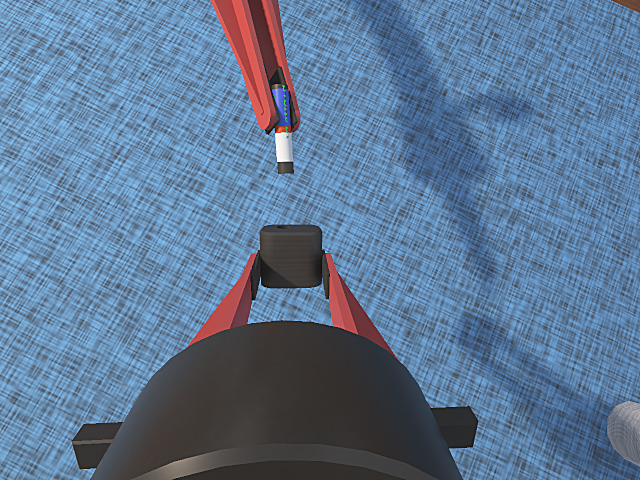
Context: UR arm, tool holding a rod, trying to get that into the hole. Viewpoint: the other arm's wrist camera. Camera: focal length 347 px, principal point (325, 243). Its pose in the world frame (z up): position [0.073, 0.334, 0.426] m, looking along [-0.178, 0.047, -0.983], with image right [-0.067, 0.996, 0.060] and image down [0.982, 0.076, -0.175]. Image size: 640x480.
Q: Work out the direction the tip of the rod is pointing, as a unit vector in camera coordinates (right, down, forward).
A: [0.05, 0.98, 0.21]
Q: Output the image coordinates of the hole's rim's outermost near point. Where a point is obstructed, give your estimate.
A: (285, 228)
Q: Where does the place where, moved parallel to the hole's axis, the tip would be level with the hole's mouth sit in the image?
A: (286, 227)
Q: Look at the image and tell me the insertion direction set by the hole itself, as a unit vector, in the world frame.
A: [0.91, 0.07, -0.40]
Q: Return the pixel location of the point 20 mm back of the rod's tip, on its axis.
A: (283, 135)
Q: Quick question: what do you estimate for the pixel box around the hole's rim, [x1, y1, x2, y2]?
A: [276, 225, 293, 228]
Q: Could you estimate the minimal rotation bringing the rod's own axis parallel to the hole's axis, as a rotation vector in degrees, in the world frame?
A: [-2, 2, -3]
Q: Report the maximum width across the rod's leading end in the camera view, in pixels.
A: 16
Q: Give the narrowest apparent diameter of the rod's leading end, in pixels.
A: 0
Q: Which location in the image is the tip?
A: (286, 173)
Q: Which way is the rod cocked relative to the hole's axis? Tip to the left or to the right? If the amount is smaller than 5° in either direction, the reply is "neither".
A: neither
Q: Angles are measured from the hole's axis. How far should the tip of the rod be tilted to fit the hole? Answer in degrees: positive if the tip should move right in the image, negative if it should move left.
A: -3.4°
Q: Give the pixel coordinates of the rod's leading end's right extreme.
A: (293, 173)
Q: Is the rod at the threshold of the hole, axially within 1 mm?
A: No
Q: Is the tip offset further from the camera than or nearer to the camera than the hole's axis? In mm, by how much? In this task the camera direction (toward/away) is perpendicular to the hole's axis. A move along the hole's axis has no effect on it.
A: Unclear from this view: somewhere between 11.0 mm nearer and 2.0 mm further. A closer look or another angle would help.
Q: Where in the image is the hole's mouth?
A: (285, 227)
